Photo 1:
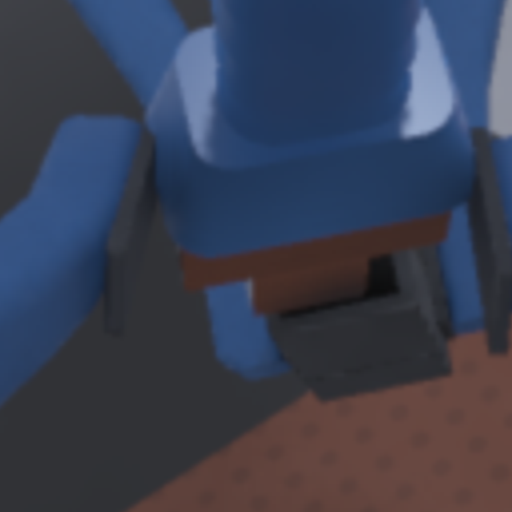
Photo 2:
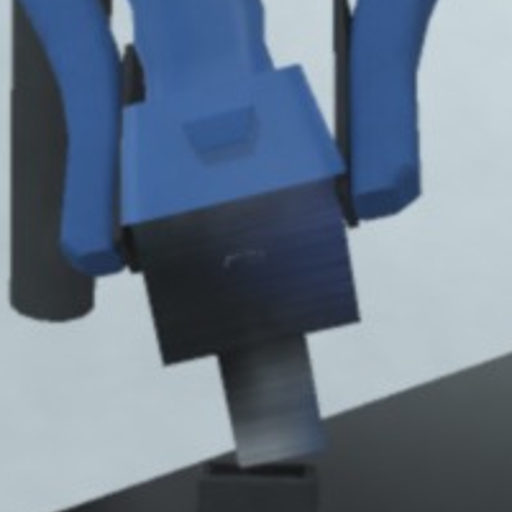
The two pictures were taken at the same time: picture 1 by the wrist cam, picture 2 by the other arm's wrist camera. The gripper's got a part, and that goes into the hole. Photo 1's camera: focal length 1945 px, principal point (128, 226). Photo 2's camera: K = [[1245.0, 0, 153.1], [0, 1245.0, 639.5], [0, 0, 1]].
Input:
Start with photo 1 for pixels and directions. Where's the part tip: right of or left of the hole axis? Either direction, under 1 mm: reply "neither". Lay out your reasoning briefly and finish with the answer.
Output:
Tip at (303, 287), hole at (335, 281)
Gap along the axis ≈ 1.8 mm
Pushed straight in, it lands at (307, 293)
Its miss has a component of 27.8 px left
Scale that way ≈ 10.67 px/mm
Offset = 27.8 / 10.67 = 2.6 mm
Answer: Left
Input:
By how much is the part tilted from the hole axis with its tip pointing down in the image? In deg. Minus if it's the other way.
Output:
+2
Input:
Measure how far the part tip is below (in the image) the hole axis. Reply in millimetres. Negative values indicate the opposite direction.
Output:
+0.9
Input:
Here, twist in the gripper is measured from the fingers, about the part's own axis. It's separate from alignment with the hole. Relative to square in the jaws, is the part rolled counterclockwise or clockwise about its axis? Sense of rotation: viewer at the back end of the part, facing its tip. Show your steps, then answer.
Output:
Across its tip, its midline runs from (251, 297) to (356, 276)
Square in the fingers, that would run from (250, 284) to (357, 289)
So it's rolled about 15° counterclockwise
Answer: Counterclockwise
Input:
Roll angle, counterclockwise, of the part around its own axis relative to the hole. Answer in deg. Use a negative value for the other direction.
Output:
+4
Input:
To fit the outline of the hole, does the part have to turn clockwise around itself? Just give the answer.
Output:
Yes
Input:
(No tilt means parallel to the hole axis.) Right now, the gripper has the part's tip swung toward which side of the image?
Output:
Left
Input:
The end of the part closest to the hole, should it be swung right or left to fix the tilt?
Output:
It should be swung right.
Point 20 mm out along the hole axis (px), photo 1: (288, 205)
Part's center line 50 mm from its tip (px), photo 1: (316, 18)
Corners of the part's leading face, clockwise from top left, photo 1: (246, 277), (351, 257), (361, 296), (255, 317)
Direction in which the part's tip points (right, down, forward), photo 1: [0.07, 0.40, 0.91]
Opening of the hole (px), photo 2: (258, 470)
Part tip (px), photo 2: (281, 454)
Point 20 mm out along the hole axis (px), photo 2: (265, 297)
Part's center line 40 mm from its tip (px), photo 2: (212, 96)
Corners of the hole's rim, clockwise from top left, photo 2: (211, 463), (305, 466), (307, 477), (209, 474)
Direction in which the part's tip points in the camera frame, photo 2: [0.22, 0.90, 0.36]
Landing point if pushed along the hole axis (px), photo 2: (281, 469)
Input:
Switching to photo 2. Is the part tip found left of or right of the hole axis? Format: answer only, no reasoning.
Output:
Right
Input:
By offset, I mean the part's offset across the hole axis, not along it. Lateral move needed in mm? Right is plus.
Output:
-2.7 mm
